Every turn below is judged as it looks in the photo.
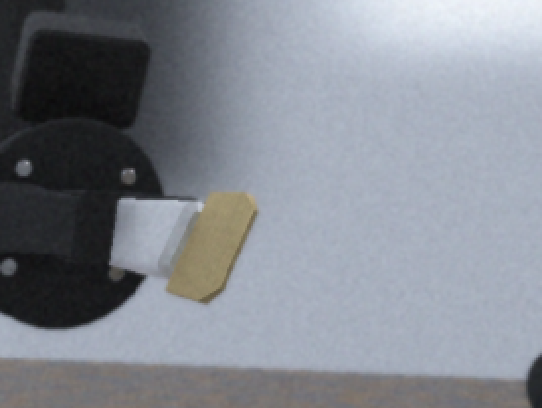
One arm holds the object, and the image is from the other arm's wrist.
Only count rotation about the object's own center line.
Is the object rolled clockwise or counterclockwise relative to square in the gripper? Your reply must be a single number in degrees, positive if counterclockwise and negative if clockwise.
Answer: -21
